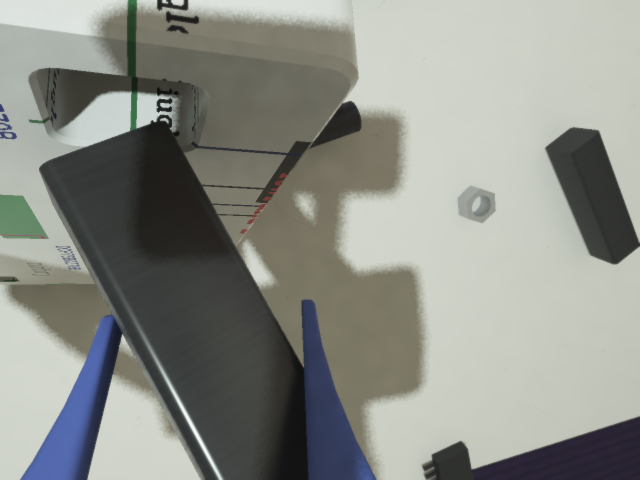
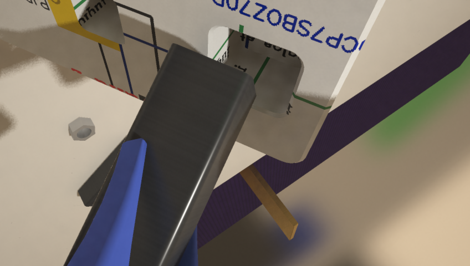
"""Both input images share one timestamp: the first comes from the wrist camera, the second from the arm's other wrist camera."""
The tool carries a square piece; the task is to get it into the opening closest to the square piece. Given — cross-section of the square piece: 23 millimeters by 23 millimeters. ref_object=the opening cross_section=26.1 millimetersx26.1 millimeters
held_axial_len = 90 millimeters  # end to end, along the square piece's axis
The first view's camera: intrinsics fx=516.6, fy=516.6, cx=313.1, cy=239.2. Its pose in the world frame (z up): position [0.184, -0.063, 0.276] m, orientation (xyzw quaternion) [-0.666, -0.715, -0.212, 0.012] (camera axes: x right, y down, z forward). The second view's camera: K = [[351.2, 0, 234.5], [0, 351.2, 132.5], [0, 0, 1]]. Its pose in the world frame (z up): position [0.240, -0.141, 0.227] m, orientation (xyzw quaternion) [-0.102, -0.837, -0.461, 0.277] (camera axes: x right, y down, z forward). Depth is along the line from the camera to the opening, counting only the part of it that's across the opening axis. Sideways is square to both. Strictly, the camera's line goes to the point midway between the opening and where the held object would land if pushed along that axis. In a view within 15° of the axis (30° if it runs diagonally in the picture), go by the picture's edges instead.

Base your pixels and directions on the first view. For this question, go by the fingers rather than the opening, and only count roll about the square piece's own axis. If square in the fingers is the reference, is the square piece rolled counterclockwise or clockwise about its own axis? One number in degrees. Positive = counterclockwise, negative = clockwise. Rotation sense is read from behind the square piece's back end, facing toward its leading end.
-24
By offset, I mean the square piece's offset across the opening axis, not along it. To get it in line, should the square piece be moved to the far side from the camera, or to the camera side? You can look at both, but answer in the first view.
To the camera side, 8.0 mm.
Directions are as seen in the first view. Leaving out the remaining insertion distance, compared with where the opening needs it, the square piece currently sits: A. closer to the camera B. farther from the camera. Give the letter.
B
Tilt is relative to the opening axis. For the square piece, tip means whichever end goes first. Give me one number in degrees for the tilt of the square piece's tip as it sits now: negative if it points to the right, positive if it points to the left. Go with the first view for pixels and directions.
+28°
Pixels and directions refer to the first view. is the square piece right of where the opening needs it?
no
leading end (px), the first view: [107, 165]
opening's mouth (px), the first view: [125, 117]
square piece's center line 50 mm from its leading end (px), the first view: [235, 397]
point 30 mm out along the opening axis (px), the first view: [119, 281]
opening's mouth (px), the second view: [250, 75]
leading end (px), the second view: [217, 72]
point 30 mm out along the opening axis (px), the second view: [202, 155]
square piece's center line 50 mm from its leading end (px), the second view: [138, 239]
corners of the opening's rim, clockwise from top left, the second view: [211, 24], [303, 59], [283, 119], [209, 88]
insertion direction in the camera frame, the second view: [0.41, -0.74, 0.53]
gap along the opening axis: 6.2 mm
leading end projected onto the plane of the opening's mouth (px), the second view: [226, 58]
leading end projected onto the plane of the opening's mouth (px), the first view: [108, 135]
